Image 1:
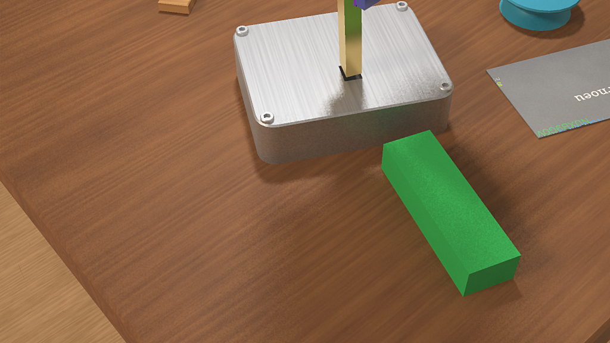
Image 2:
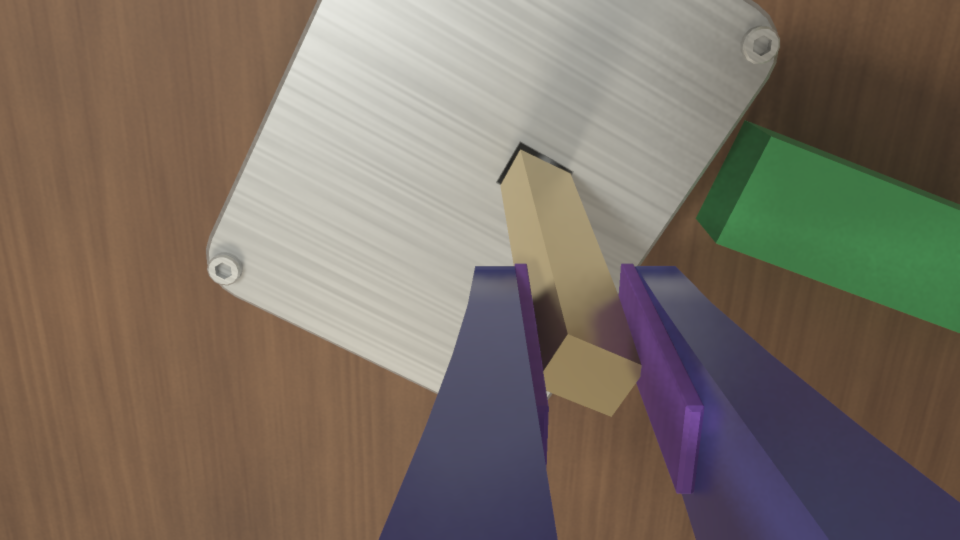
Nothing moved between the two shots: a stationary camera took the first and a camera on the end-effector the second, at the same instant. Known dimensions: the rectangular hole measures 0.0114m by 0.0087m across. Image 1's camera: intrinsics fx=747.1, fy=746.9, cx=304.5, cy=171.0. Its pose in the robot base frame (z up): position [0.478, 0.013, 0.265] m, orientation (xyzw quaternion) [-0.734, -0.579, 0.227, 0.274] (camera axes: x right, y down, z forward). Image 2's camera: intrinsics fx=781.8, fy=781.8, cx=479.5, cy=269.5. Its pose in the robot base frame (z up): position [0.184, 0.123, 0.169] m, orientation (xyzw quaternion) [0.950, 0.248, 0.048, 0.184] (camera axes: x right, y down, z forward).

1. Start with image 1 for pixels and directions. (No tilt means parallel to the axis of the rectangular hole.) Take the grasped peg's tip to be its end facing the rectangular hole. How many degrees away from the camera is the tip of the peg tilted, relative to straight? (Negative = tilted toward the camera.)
6°
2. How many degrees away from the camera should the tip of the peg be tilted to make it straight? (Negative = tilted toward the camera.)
-6°
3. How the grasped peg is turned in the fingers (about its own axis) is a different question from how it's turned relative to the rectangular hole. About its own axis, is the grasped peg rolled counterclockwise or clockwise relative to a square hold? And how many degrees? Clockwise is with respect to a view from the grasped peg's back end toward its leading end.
27° clockwise
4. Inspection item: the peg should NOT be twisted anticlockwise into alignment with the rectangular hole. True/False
True
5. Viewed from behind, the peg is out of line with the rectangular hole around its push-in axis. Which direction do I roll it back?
Clockwise
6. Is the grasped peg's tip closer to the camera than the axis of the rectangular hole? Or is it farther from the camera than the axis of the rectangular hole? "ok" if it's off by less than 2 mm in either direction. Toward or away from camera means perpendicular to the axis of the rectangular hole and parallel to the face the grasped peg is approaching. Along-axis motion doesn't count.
ok
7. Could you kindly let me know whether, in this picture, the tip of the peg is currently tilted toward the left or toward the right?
The tip is tilted toward the right.
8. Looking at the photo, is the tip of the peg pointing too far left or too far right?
It's pointing too far right.
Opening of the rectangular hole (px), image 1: (350, 72)
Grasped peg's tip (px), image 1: (350, 67)
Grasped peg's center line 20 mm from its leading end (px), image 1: (350, 37)
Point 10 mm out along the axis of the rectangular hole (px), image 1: (351, 56)
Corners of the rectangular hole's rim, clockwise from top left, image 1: (338, 66), (355, 63), (362, 78), (344, 81)
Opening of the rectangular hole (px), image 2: (534, 177)
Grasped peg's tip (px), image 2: (535, 179)
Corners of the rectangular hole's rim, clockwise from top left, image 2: (520, 142), (572, 171), (548, 210), (497, 182)
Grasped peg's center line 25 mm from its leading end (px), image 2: (551, 237)
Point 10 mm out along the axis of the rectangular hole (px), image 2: (538, 191)
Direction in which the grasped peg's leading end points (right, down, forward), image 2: [-0.04, -0.47, 0.88]
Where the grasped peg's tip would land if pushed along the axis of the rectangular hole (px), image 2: (534, 176)
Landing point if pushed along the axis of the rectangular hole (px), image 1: (350, 71)
